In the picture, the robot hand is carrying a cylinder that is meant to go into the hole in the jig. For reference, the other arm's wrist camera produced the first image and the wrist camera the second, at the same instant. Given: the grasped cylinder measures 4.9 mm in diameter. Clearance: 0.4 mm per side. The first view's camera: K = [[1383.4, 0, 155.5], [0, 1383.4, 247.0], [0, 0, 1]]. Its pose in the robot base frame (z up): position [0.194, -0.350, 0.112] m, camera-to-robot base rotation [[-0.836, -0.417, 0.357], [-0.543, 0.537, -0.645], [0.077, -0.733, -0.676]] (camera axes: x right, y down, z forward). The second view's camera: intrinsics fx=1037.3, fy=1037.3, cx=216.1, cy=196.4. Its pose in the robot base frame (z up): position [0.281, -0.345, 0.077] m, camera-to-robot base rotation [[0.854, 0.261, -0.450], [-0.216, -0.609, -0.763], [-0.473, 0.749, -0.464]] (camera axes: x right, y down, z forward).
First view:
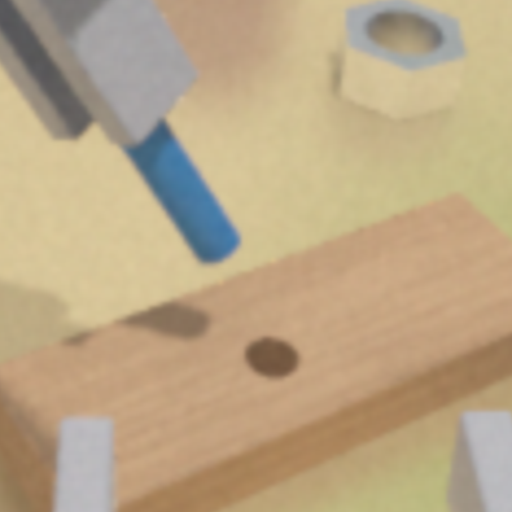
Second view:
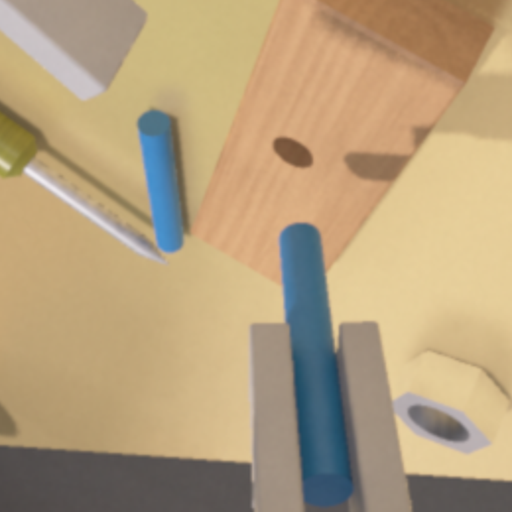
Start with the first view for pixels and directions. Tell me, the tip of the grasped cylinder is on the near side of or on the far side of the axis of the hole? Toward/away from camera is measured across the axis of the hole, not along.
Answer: far side
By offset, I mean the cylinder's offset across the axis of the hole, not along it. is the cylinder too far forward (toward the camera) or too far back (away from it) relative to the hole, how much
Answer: too far back, 2 mm
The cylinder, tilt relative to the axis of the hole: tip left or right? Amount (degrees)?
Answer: 34° right
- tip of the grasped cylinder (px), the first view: [218, 247]
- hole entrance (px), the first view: [272, 357]
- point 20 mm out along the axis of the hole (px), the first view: [300, 211]
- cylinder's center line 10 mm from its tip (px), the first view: [169, 173]
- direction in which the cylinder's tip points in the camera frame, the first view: [0.49, 0.70, 0.52]
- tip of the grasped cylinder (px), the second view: [300, 238]
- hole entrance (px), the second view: [292, 152]
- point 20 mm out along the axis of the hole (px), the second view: [216, 279]
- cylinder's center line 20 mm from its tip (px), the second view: [313, 369]
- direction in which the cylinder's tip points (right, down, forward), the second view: [0.00, -0.62, 0.79]
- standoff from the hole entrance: 12 mm
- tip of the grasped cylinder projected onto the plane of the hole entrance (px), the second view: [344, 160]
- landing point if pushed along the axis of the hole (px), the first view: [206, 333]
